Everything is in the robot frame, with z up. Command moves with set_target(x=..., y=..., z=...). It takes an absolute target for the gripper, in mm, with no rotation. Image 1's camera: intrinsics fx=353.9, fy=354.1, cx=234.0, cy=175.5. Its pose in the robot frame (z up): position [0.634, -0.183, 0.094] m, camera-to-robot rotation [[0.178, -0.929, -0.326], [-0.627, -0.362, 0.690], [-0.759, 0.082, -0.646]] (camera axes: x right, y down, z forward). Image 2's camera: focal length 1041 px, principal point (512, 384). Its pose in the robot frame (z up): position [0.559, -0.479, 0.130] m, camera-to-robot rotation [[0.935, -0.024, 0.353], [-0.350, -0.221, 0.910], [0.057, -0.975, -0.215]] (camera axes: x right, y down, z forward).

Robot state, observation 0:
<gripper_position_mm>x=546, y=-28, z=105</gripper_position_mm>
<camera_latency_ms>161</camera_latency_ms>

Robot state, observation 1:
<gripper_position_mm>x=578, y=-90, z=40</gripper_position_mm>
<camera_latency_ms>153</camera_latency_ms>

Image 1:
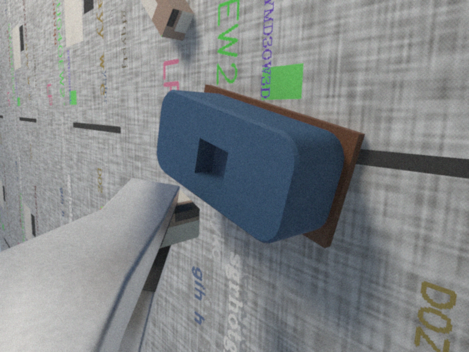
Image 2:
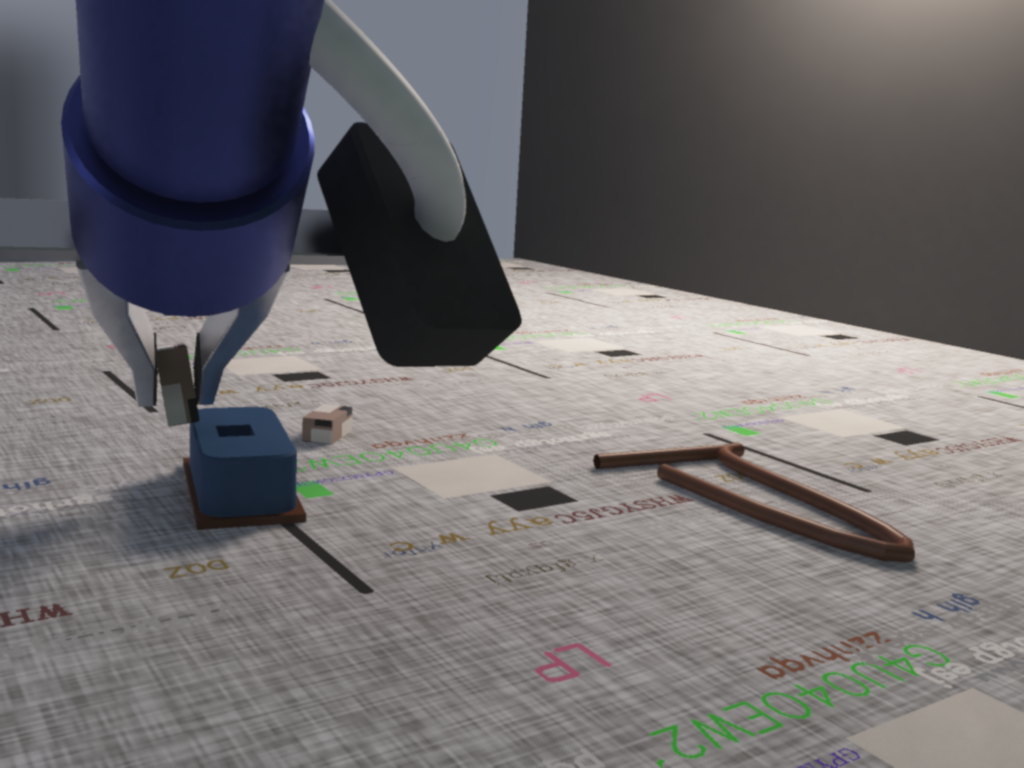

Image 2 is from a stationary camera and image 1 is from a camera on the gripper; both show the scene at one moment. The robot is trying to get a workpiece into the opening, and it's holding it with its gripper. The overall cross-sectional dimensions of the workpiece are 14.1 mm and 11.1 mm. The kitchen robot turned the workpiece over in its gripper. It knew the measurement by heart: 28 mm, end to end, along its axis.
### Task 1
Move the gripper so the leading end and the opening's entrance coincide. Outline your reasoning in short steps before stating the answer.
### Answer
Now at x=578, y=-90, z=40
Move by x=18, y=-2, z=-4
x: 578 + 18 = 596
y: -90 - 2 = -92
z: 40 - 4 = 36
=> set_target(x=596, y=-92, z=36)

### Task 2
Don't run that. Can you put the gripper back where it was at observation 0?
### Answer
set_target(x=546, y=-28, z=105)
